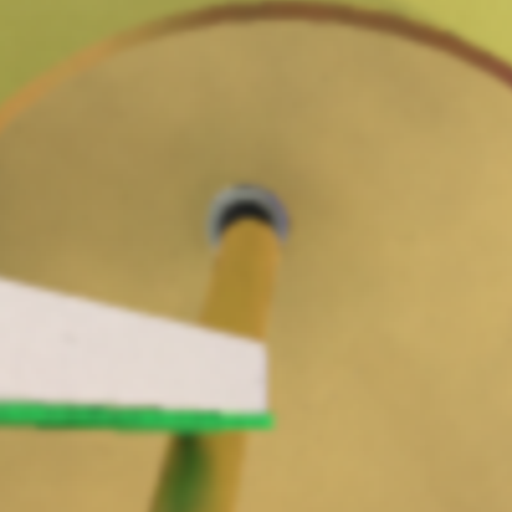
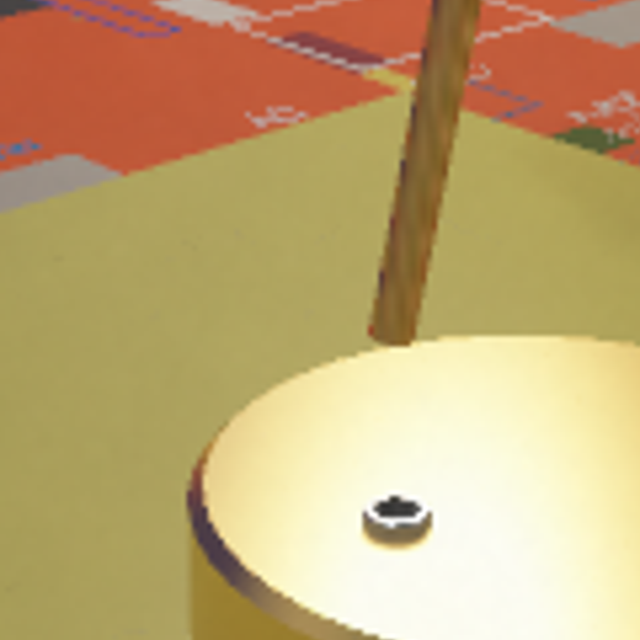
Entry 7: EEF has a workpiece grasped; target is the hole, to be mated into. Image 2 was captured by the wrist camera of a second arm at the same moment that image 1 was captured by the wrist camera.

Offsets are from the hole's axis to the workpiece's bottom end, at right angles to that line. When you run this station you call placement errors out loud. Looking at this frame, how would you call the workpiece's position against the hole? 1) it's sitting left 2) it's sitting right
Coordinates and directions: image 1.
2

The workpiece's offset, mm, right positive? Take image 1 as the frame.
2 mm

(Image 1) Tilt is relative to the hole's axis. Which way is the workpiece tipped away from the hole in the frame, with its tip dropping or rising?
rising

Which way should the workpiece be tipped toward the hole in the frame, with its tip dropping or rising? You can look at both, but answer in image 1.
dropping

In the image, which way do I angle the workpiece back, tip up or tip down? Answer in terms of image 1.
Tip down
